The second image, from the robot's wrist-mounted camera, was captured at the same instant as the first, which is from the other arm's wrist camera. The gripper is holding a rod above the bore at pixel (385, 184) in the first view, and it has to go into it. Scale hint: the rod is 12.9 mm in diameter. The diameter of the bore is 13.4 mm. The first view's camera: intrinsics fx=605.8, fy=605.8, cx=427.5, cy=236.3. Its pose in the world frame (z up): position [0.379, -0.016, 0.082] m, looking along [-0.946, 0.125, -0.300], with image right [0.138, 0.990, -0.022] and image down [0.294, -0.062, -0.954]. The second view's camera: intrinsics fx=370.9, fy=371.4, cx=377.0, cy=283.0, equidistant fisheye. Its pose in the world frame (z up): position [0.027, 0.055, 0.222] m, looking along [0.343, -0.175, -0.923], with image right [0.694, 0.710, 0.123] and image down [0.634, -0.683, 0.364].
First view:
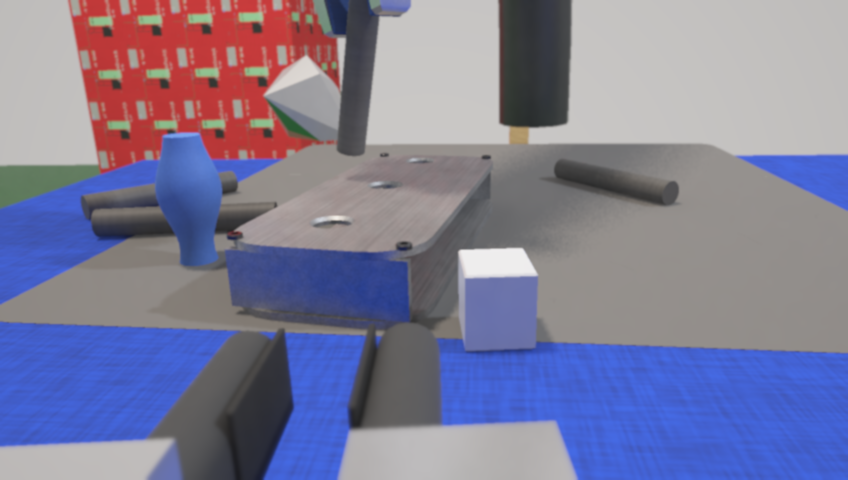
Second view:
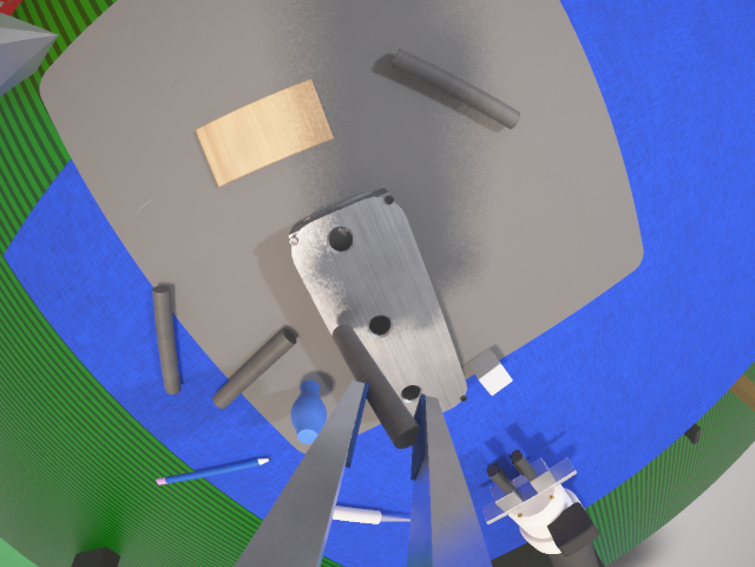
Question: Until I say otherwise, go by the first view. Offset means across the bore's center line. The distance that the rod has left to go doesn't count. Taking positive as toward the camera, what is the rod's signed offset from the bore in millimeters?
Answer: -18.1 mm

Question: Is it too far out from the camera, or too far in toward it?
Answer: Too far out from the camera, 18.1 mm.

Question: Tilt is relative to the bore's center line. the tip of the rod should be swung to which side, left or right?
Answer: right

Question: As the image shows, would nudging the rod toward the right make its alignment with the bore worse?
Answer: No

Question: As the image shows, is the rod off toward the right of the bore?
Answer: No

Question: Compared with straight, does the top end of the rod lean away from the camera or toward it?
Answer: toward

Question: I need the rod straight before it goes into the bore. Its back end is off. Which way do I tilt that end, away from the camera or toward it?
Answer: Away from the camera.
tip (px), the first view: (350, 150)
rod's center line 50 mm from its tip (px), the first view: (361, 38)
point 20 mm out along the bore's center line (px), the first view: (383, 138)
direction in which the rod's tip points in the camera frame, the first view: [-0.15, 0.85, 0.50]
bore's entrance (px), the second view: (380, 326)
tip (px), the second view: (342, 333)
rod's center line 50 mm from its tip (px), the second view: (376, 389)
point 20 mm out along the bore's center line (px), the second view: (385, 343)
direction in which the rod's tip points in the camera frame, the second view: [-0.39, -0.41, 0.83]
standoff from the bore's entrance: 12.7 mm
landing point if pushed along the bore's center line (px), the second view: (342, 323)
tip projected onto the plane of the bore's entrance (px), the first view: (352, 177)

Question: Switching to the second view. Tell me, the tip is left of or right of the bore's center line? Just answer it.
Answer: left

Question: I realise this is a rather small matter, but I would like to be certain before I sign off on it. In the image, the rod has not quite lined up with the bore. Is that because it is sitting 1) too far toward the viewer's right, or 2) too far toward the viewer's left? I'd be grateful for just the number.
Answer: 2

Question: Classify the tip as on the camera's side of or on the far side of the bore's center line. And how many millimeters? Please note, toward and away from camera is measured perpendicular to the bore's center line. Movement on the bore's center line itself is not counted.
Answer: camera's side, 6.7 mm

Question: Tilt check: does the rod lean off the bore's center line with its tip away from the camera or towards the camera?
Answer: towards

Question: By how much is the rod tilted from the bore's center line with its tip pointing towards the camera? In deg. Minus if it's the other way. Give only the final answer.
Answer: 7
